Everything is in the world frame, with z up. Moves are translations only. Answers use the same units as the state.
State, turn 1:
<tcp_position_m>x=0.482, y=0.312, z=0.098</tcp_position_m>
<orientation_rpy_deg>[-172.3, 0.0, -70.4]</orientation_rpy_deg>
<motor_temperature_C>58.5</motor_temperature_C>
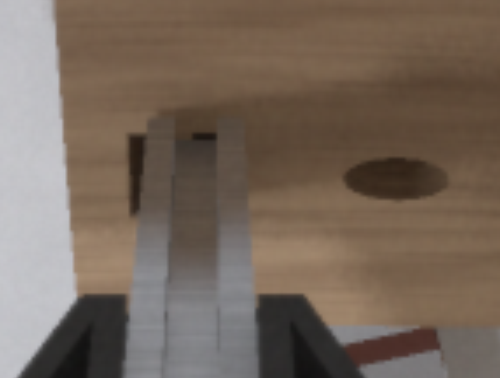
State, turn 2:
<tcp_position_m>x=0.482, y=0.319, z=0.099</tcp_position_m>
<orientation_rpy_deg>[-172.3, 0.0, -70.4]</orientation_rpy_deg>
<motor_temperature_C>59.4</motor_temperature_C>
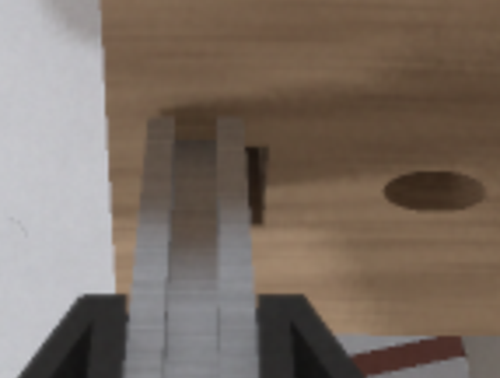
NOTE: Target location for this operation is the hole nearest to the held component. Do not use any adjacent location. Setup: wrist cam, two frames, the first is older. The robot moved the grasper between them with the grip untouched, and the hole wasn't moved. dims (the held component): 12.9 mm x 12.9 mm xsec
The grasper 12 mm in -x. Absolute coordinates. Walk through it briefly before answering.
Now at x=0.482, y=0.319, z=0.099
Move by x=-0.012, y=0.000, z=0.000
x: 0.482 - 0.012 = 0.470
y: 0.319 + 0.000 = 0.319
z: 0.099 + 0.000 = 0.099
=> x=0.470, y=0.319, z=0.099
